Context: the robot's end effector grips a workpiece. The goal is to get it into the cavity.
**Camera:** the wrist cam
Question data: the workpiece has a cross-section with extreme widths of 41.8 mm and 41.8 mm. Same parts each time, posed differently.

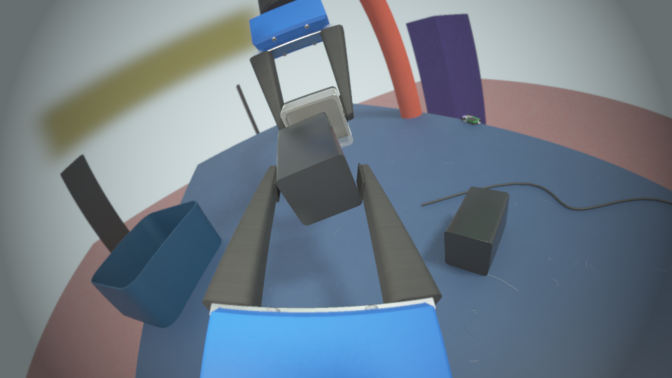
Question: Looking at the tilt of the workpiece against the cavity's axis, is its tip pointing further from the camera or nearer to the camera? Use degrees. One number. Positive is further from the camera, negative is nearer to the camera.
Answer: +2
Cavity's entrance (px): x=317, y=128
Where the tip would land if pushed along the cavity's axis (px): x=311, y=135

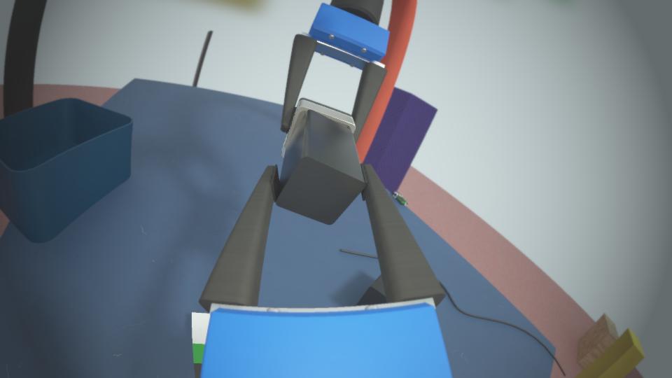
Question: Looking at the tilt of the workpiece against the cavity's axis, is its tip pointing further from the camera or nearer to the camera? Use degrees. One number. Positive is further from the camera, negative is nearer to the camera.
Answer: -2
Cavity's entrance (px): x=317, y=141
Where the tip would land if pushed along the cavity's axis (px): x=318, y=138

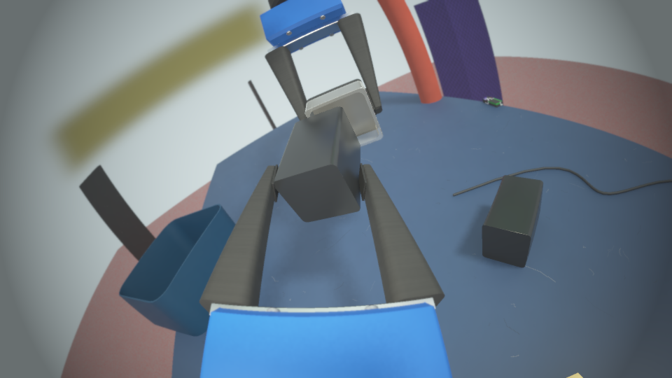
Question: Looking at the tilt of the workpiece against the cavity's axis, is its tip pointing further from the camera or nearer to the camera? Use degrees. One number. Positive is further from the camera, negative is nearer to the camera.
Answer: -3
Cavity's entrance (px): x=345, y=124
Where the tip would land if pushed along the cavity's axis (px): x=327, y=133

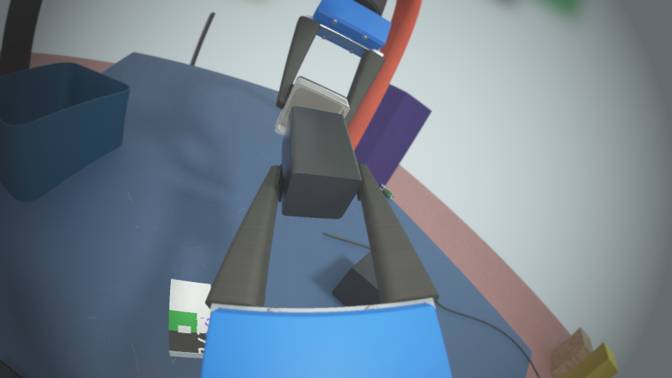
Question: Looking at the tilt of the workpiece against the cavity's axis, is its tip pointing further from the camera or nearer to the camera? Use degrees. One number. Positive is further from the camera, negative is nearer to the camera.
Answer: -10
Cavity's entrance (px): x=311, y=119
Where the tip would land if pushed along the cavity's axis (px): x=312, y=122
